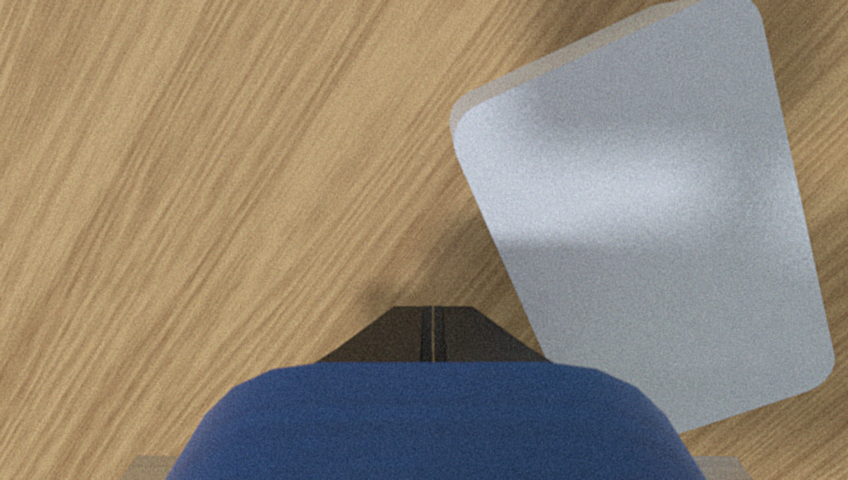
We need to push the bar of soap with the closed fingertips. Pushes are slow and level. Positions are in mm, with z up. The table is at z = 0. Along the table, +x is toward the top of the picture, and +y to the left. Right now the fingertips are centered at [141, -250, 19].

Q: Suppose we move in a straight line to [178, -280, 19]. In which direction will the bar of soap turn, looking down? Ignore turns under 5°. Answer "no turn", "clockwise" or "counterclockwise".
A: clockwise
